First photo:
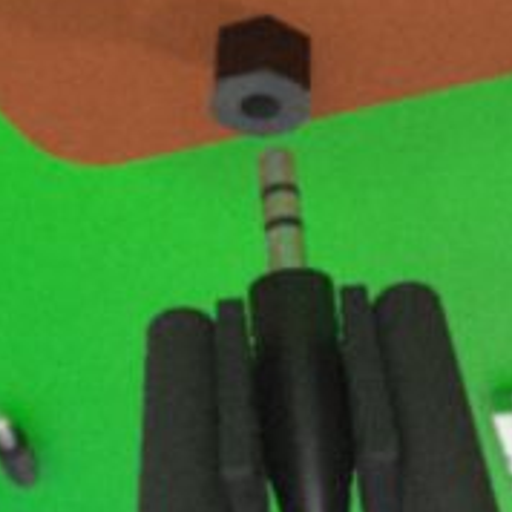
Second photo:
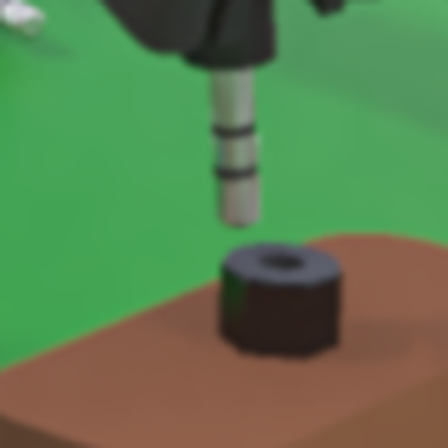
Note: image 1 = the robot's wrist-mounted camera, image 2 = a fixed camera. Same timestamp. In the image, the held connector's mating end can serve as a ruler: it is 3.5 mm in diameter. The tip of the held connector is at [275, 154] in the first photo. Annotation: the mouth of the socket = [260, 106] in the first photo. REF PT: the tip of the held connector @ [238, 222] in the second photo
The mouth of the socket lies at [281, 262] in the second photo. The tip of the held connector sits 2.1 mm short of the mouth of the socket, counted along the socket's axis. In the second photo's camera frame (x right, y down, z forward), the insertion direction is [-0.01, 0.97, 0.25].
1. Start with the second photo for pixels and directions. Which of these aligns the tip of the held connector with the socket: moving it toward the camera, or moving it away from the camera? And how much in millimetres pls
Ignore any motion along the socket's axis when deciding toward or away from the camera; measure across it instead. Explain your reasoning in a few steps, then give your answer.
The second photo: tip at [238, 222], socket at [281, 262]
The first photo: tip at [275, 154], socket at [260, 106]
Let g be the gap along the axis, d the offset away from the second photo's camera, and s the offset to the right in the second photo
s ≈ -3.5 mm
In the second photo it looks 2.9 mm out along the axis: 0.94 g + 0.34 d = 2.9
In the first photo it looks 1.5 mm across the axis (right is positive): -0.52 d - 0.85 s = 1.5
Solving: g = 2.1 mm, d = 2.8 mm
So: toward, 2.8 mm
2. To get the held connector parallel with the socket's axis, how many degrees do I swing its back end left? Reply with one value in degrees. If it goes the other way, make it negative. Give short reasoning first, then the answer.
Tip at [238, 222]
10 mm back along its center line: [231, 103]
If it were straight, that would be at [244, 101]
The difference has a component of 12.7 px left
At about 12.97 px/mm, that's 12.7 / 12.97 = 1.0 mm
Its back end leans asin(1.0 / 10) = 6° that way, so its tip points right
So: -6
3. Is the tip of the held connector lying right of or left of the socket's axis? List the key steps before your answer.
Tip at [238, 222], socket at [281, 262]
Gap along the axis ≈ 2.1 mm
Pushed straight in, it lands at [237, 247]
Its miss has a component of 45.0 px left
Scale that way ≈ 12.93 px/mm
Offset = 45.0 / 12.93 = 3.5 mm
So: left
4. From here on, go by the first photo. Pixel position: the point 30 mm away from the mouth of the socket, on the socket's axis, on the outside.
[250, 418]
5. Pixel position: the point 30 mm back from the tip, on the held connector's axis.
[310, 463]
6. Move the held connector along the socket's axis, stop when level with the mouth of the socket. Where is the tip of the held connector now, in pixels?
[276, 135]
